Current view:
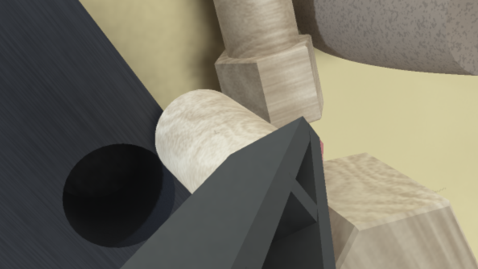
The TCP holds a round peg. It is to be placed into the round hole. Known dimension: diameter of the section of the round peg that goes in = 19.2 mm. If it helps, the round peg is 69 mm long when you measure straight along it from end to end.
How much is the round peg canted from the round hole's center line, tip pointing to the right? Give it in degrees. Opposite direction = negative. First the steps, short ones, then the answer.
Tip at (201, 135)
50 mm back along its center line: (325, 237)
If it were straight, that would be at (306, 214)
The difference has a component of 20.0 px to the right
At about 6.31 px/mm, that's 20.0 / 6.31 = 3.2 mm
Its tail end leans asin(3.2 / 50) = 4° that way, so its tip points to the left
=> -4
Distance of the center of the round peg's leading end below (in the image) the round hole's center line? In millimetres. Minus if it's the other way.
-10.9
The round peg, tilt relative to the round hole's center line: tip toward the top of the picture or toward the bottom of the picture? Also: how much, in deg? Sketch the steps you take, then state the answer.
Tip at (201, 135)
50 mm back along its center line: (325, 237)
If it were straight, that would be at (306, 214)
The difference has a component of 27.2 px toward the bottom of the picture
At about 6.38 px/mm, that's 27.2 / 6.38 = 4.3 mm
Its tail end leans asin(4.3 / 50) = 5° that way, so its tip points toward the top of the picture
=> up, 5°
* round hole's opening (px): (120, 196)
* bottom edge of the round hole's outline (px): (126, 246)
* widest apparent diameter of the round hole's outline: 114 px
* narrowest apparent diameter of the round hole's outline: 103 px
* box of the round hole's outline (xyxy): [62, 143, 175, 247]
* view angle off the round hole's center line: 21°
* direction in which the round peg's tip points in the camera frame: [-0.52, -0.37, 0.77]
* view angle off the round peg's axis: 27°
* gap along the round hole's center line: 1.2 mm
